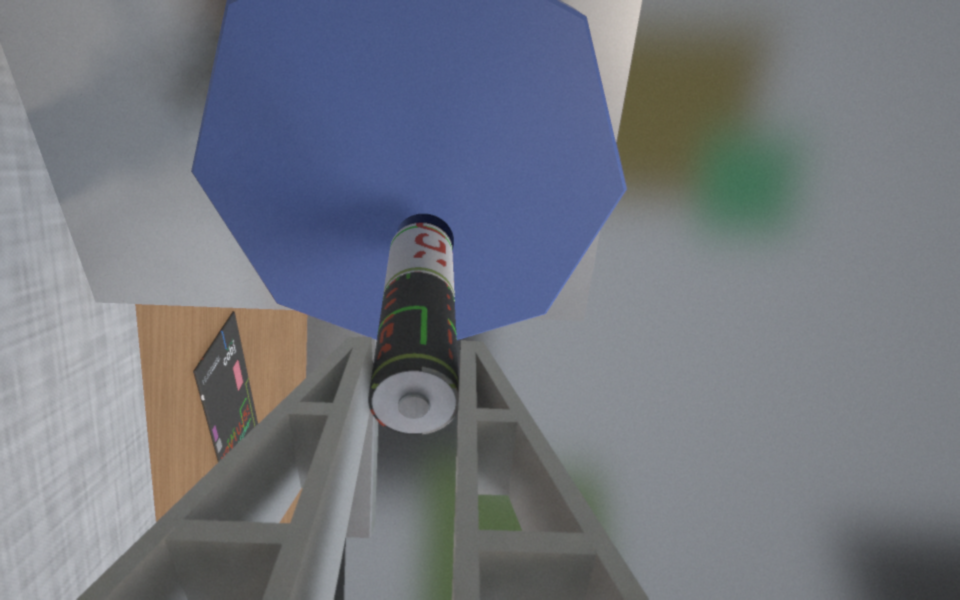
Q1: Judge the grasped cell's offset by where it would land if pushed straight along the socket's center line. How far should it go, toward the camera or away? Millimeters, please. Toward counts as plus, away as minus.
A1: -5.4 mm
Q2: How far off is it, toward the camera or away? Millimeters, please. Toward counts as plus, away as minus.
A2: +5.4 mm
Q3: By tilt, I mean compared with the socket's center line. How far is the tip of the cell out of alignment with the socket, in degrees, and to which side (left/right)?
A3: 3 degrees, left
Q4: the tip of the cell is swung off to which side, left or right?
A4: left
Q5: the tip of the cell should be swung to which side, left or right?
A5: right
